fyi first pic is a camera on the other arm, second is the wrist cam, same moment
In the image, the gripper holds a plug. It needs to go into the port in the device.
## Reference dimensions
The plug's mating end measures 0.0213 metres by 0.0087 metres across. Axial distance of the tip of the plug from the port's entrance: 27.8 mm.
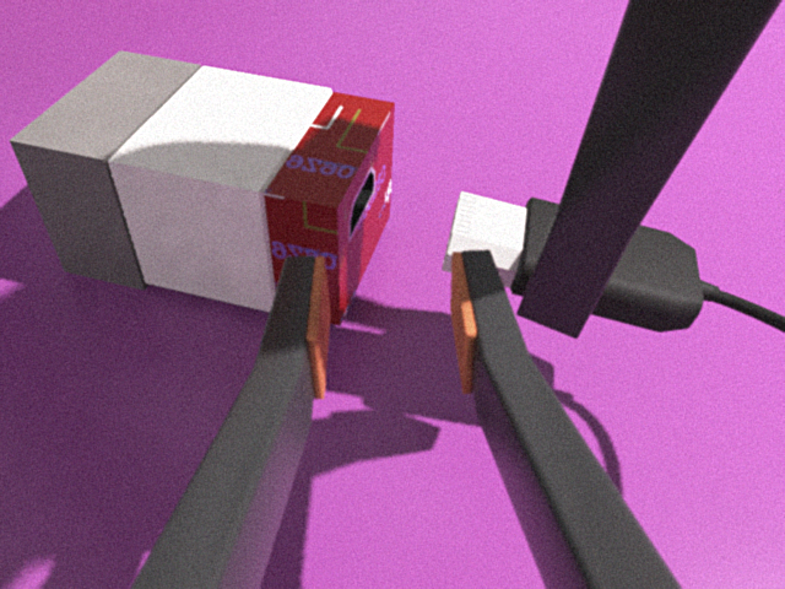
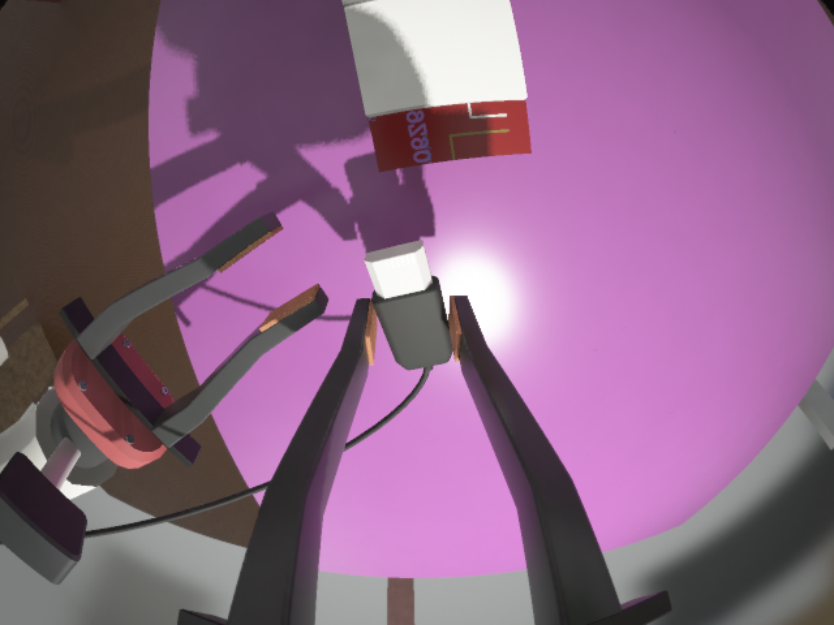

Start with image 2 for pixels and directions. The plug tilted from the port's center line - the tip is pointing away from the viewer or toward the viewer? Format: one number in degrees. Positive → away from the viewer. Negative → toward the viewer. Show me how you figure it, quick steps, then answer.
Tip at (393, 251)
50 mm back along its center line: (424, 351)
If it were straight, that would be at (416, 362)
The difference has a component of 8.9 px away from the viewer
At about 1.43 px/mm, that's 8.9 / 1.43 = 6.2 mm
Its rear end leans asin(6.2 / 50) = 7° that way, so its tip points toward the viewer
Answer: -7
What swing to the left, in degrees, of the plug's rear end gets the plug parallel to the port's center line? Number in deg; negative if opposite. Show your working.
Tip at (393, 251)
50 mm back along its center line: (424, 351)
If it were straight, that would be at (416, 362)
The difference has a component of 8.2 px to the right
At about 2.31 px/mm, that's 8.2 / 2.31 = 3.5 mm
Its rear end leans asin(3.5 / 50) = 4° that way, so its tip points to the left
Answer: +4
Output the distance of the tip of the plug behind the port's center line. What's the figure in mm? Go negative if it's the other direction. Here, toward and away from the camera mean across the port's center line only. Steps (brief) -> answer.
Image 2: tip at (393, 251), port at (437, 159)
Image 1: tip at (452, 225), port at (362, 200)
Let g be the gap along the axis, d the offset away from image 2's camera, and s the offset to the right in image 2
s ≈ -20.9 mm
In image 2 it looks 28.9 mm out along the axis: 1.0 g - 0.07 d - 0.01 s = 28.9
In image 1 it looks 1.7 mm across the axis (down is positive): 0.79 d - 0.61 s = 1.7
Solving: g = 27.7 mm, d = -14.0 mm
Answer: -14.0
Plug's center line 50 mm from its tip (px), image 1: (665, 281)
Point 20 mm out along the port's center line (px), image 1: (434, 214)
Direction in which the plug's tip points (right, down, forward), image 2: [-0.23, -0.75, -0.62]
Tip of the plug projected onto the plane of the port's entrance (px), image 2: (377, 173)
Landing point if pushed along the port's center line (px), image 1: (336, 202)
